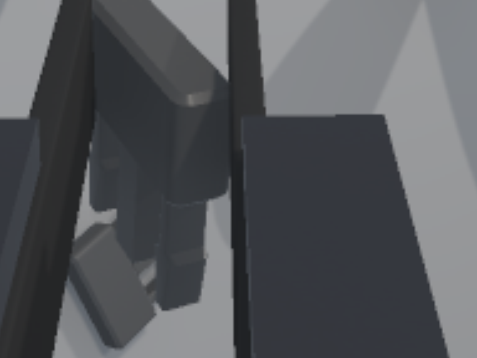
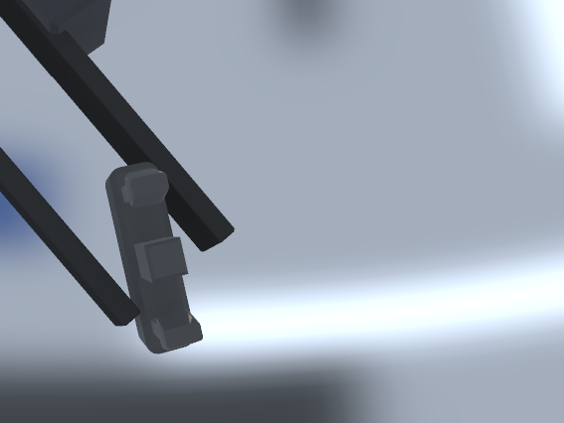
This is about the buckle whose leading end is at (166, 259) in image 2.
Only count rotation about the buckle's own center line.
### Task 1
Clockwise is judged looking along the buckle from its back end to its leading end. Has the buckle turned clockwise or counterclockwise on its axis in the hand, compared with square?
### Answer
counterclockwise
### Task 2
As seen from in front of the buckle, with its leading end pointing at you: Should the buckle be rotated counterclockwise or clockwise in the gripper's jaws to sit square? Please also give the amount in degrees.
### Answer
26.7° counterclockwise
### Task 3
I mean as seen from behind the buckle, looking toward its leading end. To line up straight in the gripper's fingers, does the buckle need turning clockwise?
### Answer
yes
